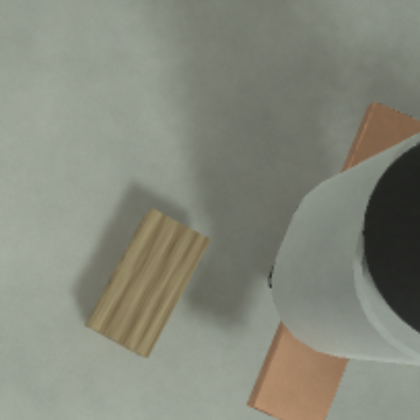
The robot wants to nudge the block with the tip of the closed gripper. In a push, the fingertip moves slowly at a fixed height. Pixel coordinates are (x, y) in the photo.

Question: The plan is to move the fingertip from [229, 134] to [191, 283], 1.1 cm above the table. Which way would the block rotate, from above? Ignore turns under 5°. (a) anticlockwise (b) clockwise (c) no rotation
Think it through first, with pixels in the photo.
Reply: In the photo, it goes mostly down.
The center of mass is at [144, 284].
The push's line passes right of the center of mass.
Pushing down, right of the center of mass, turns it clockwise.
Answer: b
